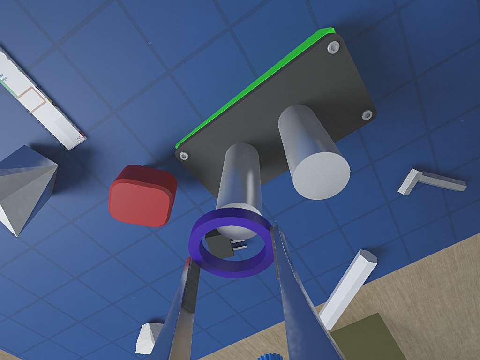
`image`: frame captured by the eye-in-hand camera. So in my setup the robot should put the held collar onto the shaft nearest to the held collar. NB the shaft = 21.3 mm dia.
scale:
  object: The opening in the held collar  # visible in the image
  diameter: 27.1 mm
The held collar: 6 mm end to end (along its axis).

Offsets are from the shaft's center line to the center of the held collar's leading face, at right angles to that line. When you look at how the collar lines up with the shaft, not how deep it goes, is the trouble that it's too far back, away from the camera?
Yes
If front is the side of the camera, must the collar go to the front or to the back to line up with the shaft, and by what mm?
To the front, 4 mm.
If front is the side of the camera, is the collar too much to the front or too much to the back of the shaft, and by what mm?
Too much to the back, 4 mm.
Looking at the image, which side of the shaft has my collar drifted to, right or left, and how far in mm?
Left, 2 mm
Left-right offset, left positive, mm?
2 mm
